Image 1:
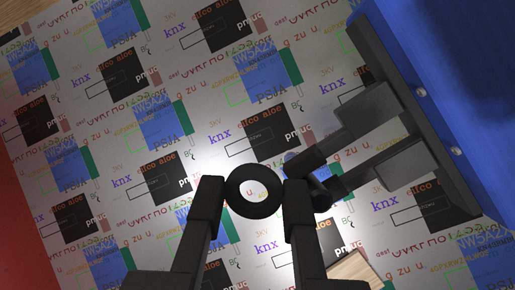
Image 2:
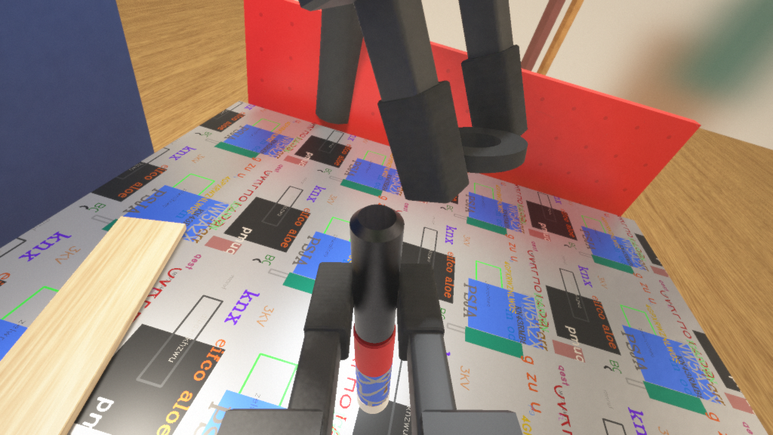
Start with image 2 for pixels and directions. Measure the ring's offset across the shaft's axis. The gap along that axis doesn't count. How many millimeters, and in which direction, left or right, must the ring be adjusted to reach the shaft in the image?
22 mm, left
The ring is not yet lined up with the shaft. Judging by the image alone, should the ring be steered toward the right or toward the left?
Toward the left
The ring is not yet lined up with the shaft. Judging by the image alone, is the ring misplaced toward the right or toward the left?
Toward the right
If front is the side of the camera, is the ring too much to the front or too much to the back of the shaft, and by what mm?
Too much to the back, 26 mm.
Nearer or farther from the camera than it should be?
farther
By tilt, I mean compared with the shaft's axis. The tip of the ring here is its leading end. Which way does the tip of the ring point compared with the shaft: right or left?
Right
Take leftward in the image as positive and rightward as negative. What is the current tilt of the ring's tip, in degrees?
-5°
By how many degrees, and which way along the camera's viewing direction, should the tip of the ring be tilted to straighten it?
12° away from the camera
